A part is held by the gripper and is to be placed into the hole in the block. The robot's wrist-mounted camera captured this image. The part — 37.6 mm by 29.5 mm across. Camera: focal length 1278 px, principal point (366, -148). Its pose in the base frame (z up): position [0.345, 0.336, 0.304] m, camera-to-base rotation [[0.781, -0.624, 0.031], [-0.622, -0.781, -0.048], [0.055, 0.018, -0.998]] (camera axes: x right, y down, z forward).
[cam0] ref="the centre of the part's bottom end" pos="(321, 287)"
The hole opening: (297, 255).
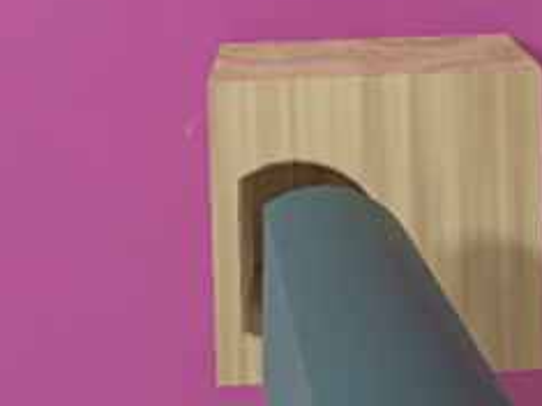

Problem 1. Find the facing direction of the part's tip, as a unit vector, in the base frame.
[-0.09, 0.04, -1.00]

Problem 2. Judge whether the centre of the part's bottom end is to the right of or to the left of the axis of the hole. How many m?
Right, 0.004 m

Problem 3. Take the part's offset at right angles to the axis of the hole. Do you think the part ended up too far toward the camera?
Yes

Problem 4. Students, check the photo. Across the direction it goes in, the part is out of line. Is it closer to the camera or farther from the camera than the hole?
Closer

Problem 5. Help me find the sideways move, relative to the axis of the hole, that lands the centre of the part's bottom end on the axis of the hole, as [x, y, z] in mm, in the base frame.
[-4.7, 1.1, 0.0]

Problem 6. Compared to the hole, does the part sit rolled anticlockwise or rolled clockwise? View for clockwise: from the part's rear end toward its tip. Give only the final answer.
Clockwise

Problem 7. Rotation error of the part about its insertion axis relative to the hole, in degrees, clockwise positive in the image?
+2.7
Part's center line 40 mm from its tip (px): (350, 374)
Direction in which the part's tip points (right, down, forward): [-0.15, 0.00, 0.99]
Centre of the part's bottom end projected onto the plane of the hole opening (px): (318, 244)
